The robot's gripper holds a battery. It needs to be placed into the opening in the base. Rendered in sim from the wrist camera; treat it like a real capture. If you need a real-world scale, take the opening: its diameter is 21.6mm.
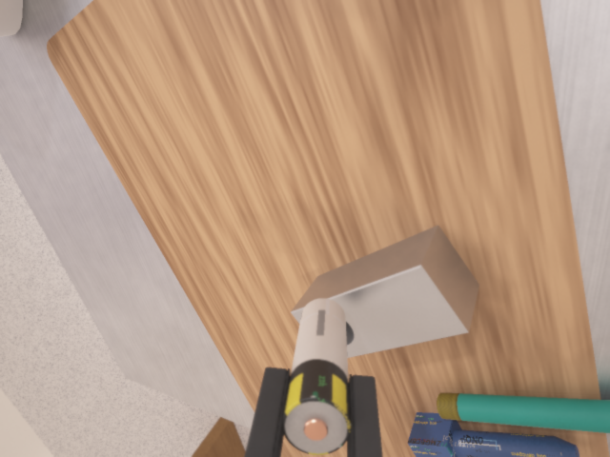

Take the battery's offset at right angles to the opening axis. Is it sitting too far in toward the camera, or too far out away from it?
Too far in toward the camera
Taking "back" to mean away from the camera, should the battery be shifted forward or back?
back
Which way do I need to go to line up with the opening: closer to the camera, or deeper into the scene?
Deeper into the scene.
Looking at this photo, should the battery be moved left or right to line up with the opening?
It should be moved right.
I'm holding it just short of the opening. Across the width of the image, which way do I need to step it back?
To the right.
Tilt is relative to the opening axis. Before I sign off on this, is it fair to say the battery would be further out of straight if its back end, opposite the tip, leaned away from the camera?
No
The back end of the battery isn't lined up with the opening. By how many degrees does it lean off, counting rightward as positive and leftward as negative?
+13.9°
